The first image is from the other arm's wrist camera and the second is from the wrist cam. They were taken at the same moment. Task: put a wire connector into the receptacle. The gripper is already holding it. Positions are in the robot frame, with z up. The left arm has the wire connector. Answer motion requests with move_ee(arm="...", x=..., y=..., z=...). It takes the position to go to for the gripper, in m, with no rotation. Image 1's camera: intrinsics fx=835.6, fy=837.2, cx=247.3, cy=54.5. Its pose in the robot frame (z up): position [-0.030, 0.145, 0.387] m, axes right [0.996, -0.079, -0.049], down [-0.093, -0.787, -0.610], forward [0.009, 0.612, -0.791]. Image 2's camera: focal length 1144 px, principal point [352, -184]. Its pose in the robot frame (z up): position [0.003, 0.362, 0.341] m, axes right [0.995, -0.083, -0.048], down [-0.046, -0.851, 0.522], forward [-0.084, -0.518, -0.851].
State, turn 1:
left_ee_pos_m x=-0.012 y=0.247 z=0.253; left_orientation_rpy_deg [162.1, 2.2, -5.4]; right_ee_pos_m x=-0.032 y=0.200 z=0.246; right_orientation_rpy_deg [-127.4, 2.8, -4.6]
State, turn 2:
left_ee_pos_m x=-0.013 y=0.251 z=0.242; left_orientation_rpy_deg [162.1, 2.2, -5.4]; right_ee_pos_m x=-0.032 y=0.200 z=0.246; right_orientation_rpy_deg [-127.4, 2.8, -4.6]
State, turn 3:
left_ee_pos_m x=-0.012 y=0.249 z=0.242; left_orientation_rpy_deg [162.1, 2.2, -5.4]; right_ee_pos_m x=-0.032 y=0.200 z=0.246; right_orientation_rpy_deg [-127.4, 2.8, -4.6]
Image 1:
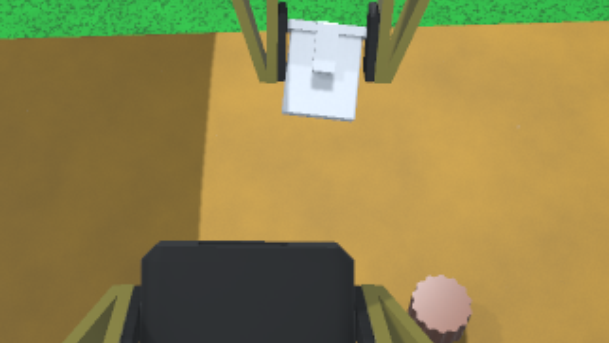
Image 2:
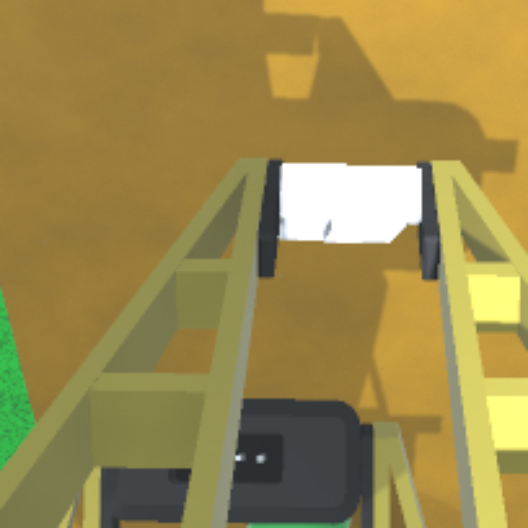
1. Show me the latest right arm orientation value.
[-127.4, 2.8, -4.6]

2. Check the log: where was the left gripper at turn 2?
x=-0.013 y=0.251 z=0.242

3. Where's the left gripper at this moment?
x=-0.012 y=0.249 z=0.242
